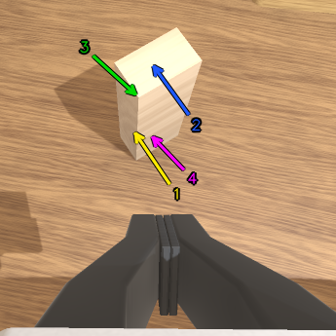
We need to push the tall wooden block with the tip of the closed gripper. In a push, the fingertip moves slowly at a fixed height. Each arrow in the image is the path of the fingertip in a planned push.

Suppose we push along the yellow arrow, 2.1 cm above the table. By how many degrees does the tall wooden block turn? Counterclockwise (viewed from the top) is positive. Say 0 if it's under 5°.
-44
